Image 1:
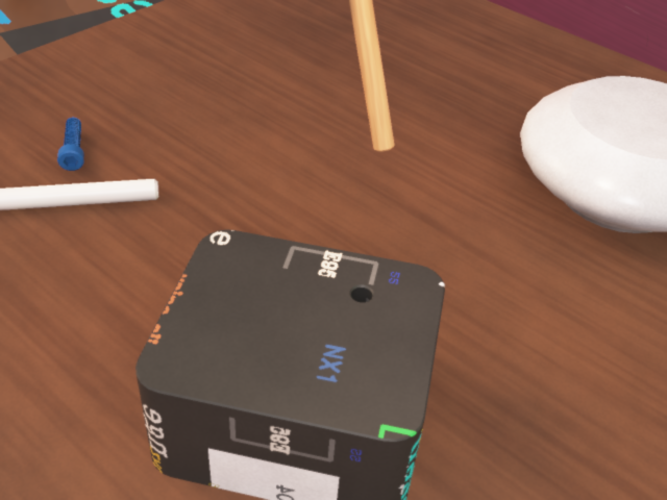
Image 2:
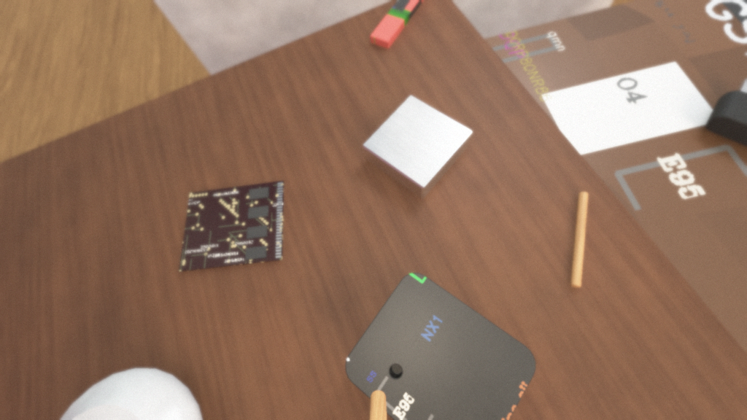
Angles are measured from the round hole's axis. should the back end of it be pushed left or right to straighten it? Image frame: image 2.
left
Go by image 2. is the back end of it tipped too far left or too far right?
right
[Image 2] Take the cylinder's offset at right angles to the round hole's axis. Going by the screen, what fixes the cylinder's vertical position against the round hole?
Bring it higher
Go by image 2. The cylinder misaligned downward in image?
Yes
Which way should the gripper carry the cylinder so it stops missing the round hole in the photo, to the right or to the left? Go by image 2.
It should carry it to the right.
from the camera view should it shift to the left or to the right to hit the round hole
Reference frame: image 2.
to the right
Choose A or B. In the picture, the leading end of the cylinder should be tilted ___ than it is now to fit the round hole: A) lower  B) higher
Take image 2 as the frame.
A
